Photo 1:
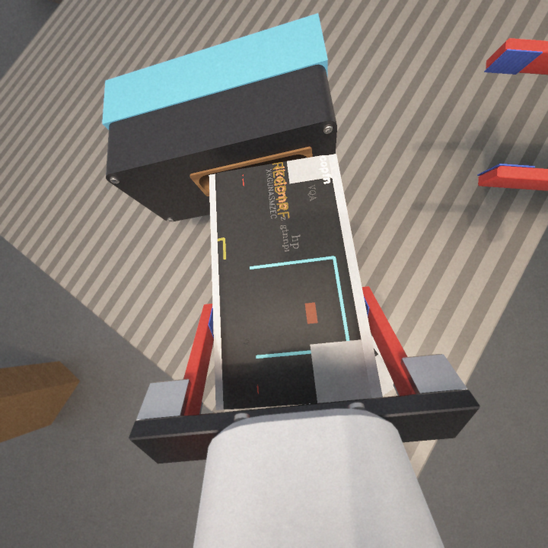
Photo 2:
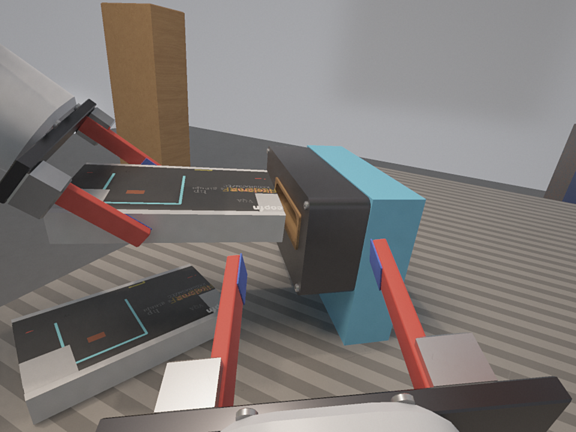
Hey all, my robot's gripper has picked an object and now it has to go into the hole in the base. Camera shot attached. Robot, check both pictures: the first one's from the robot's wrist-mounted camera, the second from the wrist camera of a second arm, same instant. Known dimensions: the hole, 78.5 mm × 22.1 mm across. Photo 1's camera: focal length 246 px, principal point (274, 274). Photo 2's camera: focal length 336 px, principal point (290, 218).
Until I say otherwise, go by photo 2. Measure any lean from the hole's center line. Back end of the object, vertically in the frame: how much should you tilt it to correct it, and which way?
2°, down
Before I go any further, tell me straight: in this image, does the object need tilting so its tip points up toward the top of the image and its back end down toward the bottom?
Yes
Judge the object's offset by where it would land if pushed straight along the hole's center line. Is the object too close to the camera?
Yes.
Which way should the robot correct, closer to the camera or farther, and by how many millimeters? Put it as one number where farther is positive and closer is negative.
+18.7 mm
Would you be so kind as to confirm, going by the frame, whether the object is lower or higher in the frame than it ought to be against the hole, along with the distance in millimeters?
Higher, 6.0 mm
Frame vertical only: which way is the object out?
Toward the top
